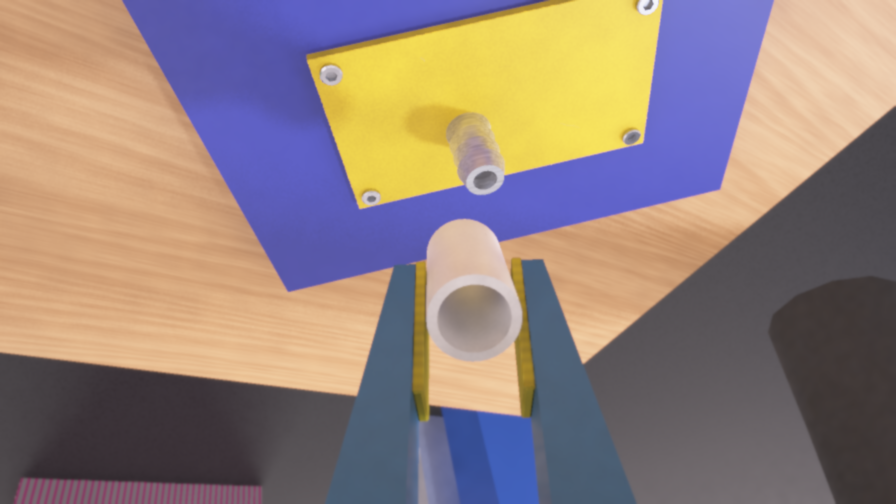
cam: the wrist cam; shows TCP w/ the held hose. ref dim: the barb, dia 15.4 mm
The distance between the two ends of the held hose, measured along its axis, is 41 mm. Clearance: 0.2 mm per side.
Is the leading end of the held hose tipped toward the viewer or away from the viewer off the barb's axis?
away
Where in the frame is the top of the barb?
(485, 180)
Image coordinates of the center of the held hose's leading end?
(463, 254)
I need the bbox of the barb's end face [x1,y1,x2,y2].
[466, 165, 504, 194]
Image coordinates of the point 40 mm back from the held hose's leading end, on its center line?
(474, 316)
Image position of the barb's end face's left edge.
(466, 186)
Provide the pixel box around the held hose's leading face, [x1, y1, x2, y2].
[426, 218, 499, 287]
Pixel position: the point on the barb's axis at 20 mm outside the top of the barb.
(501, 225)
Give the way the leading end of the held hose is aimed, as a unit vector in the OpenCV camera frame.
[-0.04, -0.31, 0.95]
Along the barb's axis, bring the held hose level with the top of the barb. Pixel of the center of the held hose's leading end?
(444, 186)
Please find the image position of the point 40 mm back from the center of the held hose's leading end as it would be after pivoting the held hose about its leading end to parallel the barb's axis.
(498, 381)
